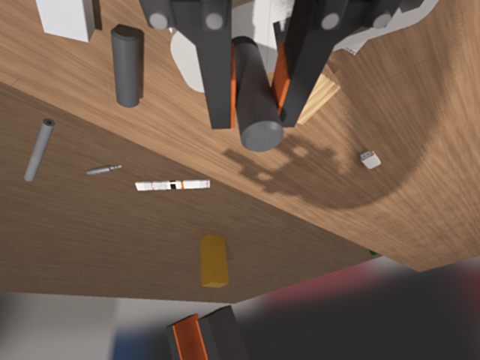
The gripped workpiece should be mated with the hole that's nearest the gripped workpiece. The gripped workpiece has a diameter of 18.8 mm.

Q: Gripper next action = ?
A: Tilt the gripped workpiece's tail end 3° closer to the camera, pivoting on its tip. Shift the gripped workpiece 1.2 mm left and 1.1 mm closer to the camera. Then guide it straight in.
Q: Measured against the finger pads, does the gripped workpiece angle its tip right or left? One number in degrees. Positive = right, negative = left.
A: -4
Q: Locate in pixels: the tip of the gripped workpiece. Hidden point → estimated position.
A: [243, 58]
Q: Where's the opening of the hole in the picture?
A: [240, 55]
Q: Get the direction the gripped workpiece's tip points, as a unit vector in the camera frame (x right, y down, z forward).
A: [-0.12, -0.83, 0.54]
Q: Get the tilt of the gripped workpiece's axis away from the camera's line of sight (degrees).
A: 32°
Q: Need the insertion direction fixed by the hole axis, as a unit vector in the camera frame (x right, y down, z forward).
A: [-0.12, -0.81, 0.58]
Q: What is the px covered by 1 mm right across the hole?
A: 1.8
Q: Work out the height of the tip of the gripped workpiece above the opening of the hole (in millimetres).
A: 1.9 mm
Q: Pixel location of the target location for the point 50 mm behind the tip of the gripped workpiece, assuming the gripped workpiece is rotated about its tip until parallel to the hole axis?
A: [258, 117]
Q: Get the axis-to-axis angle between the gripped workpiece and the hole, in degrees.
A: 3°
